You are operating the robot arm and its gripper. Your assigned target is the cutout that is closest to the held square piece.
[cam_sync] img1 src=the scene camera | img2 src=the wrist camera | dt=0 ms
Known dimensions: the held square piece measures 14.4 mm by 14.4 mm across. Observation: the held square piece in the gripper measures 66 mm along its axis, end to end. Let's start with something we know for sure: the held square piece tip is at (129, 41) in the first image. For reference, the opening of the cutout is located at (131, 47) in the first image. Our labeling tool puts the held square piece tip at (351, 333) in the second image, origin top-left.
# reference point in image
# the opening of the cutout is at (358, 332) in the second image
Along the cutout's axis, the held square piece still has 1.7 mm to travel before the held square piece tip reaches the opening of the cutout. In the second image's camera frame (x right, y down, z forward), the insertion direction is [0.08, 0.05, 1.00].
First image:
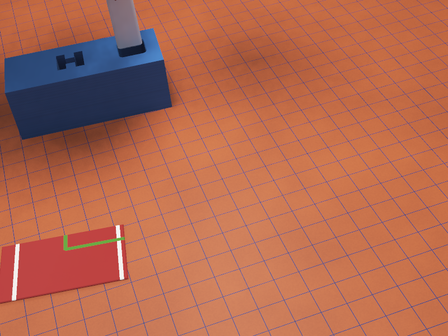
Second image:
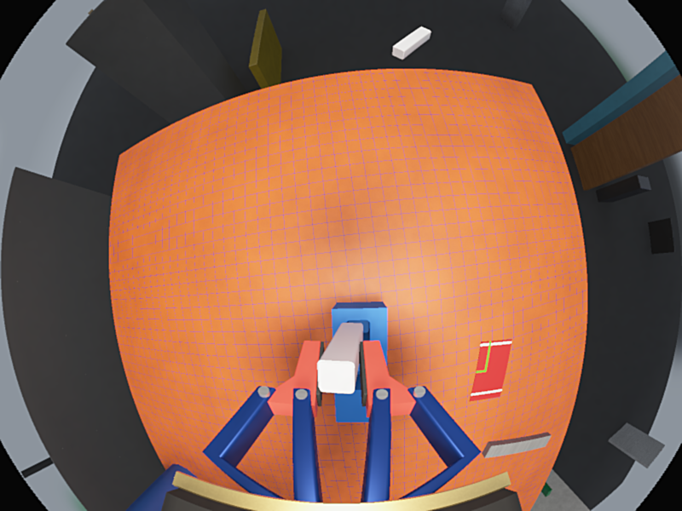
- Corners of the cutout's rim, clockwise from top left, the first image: (116, 43), (142, 38), (146, 51), (119, 57)
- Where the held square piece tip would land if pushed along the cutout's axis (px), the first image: (129, 44)
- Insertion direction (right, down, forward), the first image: [0.09, 0.74, 0.67]
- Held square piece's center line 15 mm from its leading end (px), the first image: (123, 18)
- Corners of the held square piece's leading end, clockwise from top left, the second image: (342, 323), (361, 323), (361, 342), (342, 342)
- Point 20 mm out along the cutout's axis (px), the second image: (357, 340)
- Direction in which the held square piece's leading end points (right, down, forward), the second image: [0.14, 0.03, 0.99]
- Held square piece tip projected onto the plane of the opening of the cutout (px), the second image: (352, 332)

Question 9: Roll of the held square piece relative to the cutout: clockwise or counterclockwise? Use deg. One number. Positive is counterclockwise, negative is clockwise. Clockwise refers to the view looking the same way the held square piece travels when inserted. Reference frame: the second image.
-1.3

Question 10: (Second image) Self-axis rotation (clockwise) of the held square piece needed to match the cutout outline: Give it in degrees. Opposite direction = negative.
-1.3

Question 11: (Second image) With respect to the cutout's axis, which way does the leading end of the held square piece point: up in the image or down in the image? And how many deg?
1.0 degrees up
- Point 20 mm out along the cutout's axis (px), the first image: (124, 17)
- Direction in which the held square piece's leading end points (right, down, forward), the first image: [0.12, 0.77, 0.63]
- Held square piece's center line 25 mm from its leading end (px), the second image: (347, 345)
